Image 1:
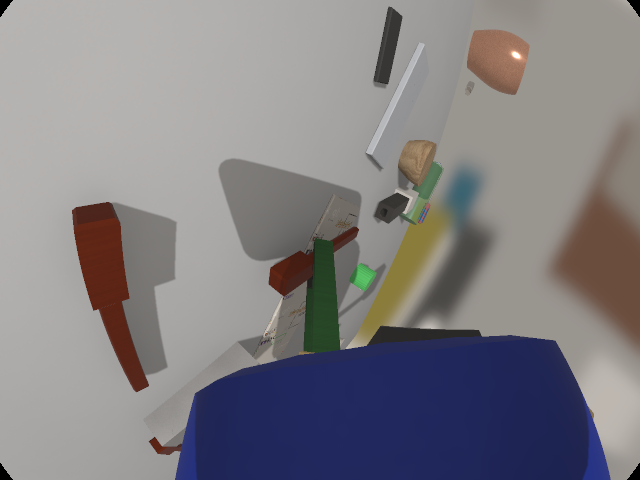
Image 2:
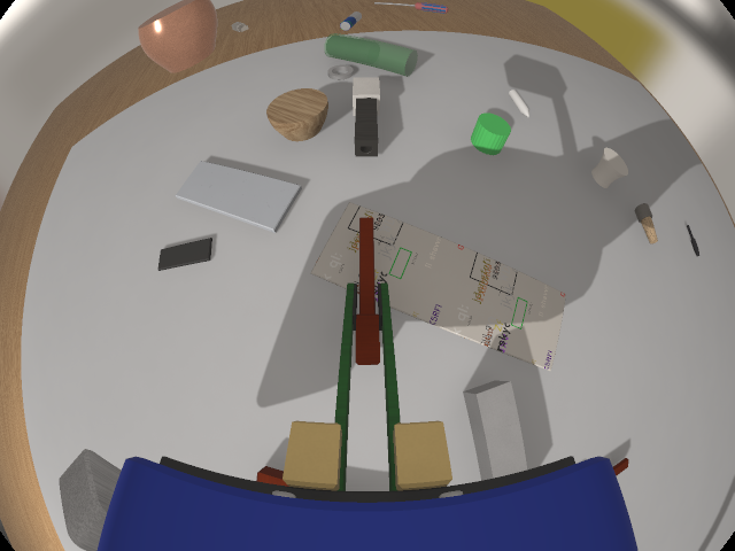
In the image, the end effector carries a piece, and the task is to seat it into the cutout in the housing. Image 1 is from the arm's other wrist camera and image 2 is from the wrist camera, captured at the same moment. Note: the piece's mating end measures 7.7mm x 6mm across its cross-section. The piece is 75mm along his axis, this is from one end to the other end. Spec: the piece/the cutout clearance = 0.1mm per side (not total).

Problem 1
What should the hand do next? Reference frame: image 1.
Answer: It's lined up and straight, so slide it straight in.
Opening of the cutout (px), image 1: (384, 212)
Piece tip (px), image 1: (355, 231)
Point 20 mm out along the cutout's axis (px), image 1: (374, 218)
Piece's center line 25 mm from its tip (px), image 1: (335, 244)
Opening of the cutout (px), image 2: (366, 148)
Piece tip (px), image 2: (366, 219)
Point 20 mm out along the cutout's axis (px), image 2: (366, 171)
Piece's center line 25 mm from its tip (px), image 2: (366, 262)
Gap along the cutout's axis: 53.7 mm
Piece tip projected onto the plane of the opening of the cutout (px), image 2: (366, 148)
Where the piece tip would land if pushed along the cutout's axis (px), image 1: (384, 212)
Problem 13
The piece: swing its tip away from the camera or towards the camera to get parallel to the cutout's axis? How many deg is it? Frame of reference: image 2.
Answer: 0.2° away
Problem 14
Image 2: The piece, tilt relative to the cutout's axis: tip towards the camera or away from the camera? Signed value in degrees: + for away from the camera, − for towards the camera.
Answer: -0.2
